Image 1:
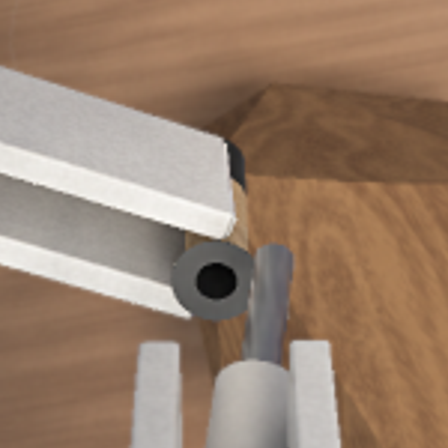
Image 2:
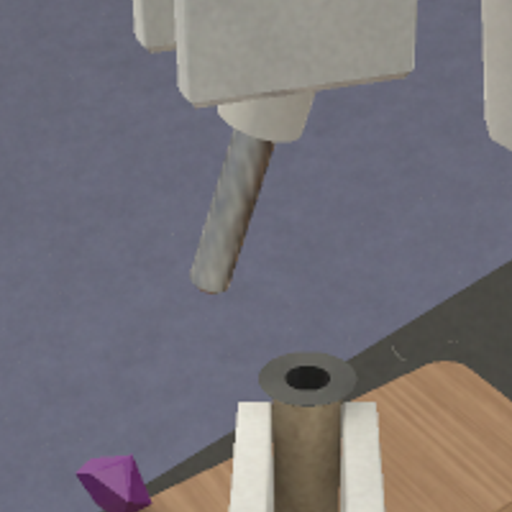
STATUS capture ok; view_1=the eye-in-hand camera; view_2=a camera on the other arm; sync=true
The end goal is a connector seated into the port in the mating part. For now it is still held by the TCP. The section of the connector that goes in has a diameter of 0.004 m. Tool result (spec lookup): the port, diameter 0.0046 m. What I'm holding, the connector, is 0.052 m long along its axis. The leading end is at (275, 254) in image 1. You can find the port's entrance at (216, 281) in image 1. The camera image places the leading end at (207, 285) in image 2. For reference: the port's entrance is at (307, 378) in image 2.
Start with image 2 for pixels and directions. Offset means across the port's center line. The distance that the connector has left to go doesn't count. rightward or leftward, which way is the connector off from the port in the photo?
leftward
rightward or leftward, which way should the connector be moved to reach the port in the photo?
rightward
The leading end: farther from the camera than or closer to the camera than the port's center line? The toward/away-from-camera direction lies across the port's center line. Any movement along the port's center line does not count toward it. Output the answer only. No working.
farther
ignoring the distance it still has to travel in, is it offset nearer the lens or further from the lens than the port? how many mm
further from the lens, 3 mm
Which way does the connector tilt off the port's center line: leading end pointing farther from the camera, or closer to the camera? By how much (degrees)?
farther, 1 deg
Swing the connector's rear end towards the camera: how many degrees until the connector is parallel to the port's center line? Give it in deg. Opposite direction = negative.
-1
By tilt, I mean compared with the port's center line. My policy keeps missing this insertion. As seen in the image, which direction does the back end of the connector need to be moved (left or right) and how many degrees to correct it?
Left, 17 degrees
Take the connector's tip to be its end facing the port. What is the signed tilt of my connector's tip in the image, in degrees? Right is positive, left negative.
-17°
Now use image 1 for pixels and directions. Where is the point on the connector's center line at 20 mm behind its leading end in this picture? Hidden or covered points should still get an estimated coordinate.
(255, 405)
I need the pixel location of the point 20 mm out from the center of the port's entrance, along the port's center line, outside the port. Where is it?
(215, 382)
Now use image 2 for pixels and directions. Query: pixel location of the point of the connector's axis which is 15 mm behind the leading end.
(250, 149)
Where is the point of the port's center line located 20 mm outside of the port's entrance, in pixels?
(308, 195)
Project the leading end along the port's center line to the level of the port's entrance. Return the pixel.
(211, 363)
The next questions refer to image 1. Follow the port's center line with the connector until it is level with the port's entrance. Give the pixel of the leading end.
(272, 213)
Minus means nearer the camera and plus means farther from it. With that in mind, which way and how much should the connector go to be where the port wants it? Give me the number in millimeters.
+8 mm
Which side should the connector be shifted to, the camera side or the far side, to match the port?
The far side, 8 mm.
